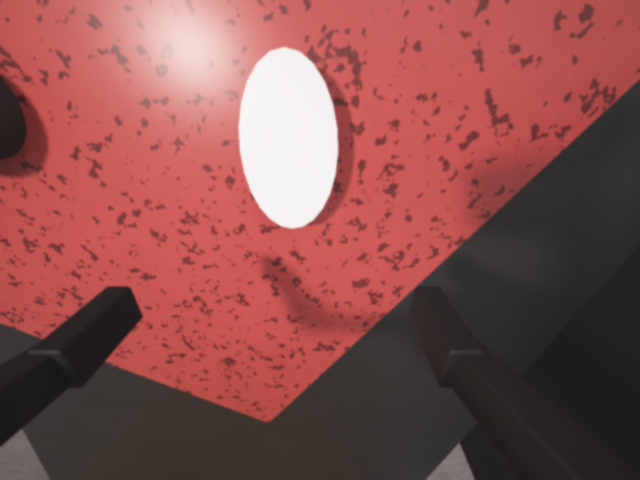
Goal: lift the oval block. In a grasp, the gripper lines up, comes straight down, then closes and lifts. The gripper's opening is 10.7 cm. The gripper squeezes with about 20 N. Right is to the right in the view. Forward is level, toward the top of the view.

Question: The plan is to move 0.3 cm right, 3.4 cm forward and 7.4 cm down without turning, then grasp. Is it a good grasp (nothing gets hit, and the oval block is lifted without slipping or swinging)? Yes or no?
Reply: Yes

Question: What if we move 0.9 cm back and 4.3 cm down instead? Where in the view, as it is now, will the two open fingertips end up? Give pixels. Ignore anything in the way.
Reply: (192, 263) and (384, 263)

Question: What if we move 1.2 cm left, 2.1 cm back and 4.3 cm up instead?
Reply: (20, 464) and (403, 465)
